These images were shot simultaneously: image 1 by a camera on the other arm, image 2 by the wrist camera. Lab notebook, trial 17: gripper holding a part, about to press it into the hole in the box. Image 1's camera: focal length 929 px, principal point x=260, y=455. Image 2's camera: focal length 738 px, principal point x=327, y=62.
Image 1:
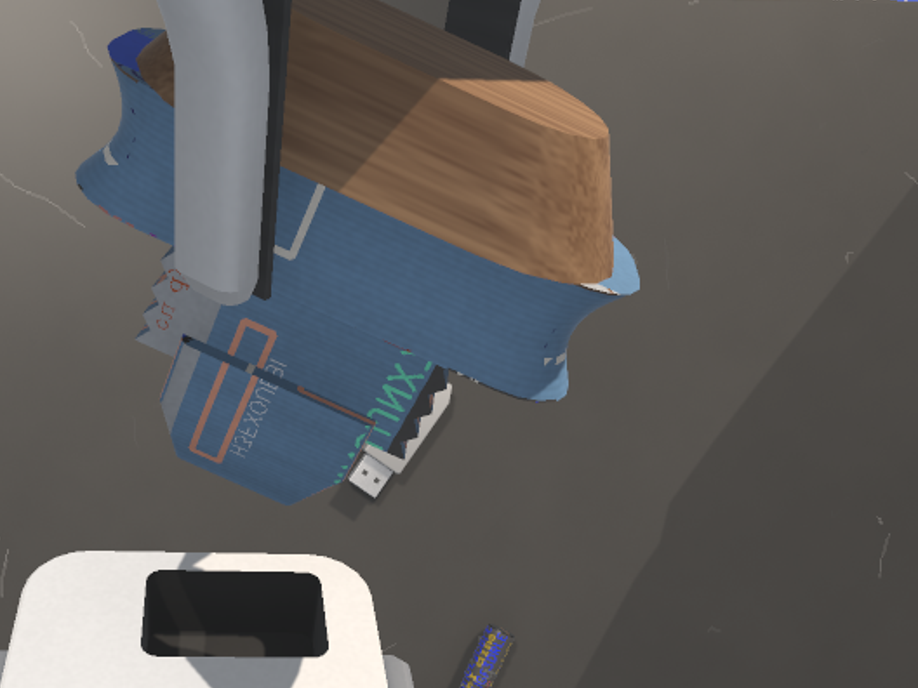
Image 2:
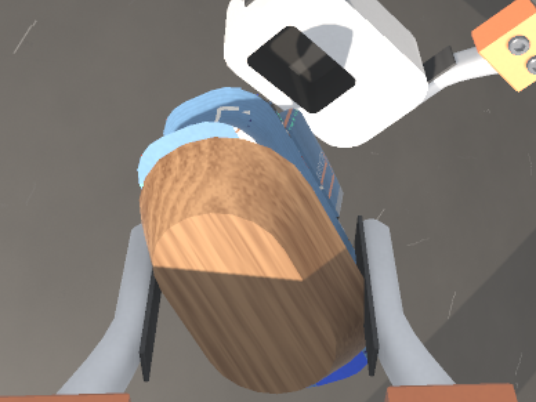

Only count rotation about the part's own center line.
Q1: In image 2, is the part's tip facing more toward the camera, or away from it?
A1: Away
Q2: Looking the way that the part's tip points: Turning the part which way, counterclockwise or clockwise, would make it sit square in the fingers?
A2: Clockwise
